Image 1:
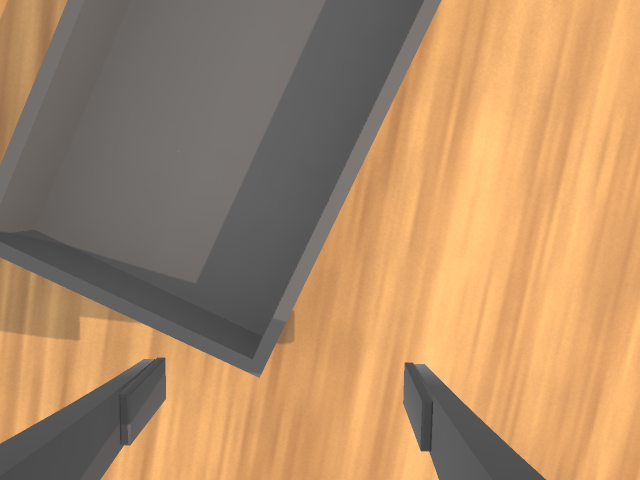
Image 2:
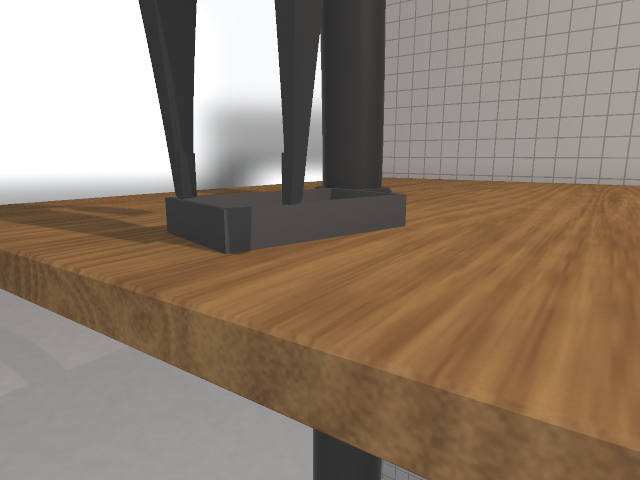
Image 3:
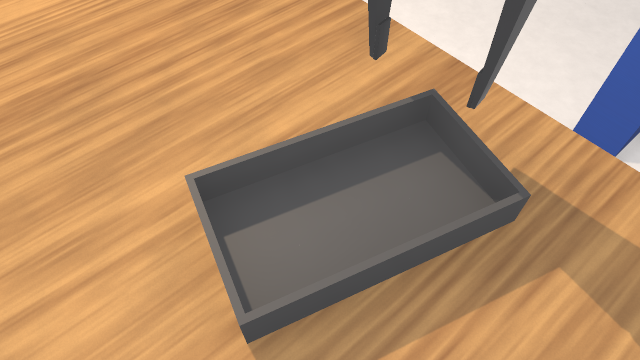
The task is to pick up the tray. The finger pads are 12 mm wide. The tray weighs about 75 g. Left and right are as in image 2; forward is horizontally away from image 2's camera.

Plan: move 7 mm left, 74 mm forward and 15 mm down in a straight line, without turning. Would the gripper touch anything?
Yes
